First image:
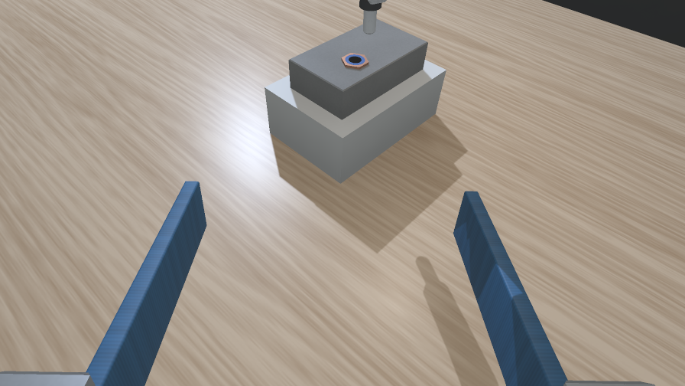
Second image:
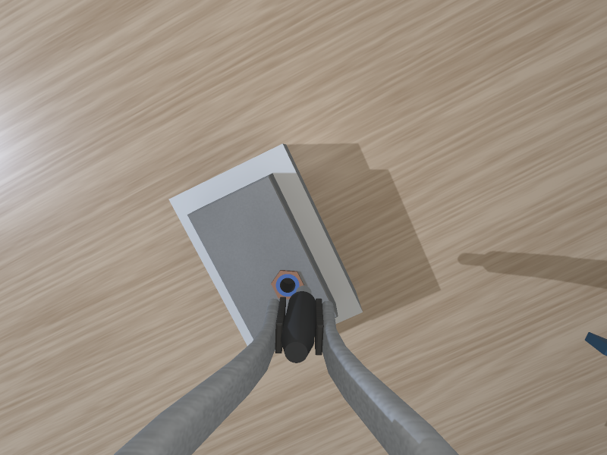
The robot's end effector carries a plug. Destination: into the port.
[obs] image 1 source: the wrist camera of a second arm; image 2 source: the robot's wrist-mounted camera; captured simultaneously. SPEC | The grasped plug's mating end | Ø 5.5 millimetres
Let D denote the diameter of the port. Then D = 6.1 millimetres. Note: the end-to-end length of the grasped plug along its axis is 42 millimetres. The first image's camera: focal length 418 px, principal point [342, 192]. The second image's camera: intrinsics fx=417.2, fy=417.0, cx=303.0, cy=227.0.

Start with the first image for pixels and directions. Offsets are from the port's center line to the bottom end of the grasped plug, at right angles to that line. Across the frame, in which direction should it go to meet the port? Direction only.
left
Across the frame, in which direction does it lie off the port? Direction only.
right
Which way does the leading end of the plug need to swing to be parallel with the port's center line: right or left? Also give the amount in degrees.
2 degrees left
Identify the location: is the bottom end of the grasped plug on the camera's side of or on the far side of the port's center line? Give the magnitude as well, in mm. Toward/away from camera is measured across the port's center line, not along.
4.7 mm to the camera's side
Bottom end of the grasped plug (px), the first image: [369, 32]
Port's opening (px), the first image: [355, 59]
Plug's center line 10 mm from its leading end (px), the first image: [370, 8]
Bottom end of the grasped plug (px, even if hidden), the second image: [303, 292]
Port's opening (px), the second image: [287, 285]
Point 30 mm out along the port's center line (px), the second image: [283, 315]
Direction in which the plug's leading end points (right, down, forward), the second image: [0.05, -0.21, 0.98]
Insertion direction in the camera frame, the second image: [0.01, -0.18, 0.98]
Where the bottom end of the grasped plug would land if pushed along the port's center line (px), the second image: [304, 278]
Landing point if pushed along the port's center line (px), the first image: [366, 66]
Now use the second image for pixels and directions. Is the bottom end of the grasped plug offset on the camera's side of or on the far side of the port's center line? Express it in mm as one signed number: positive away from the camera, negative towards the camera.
-3.5
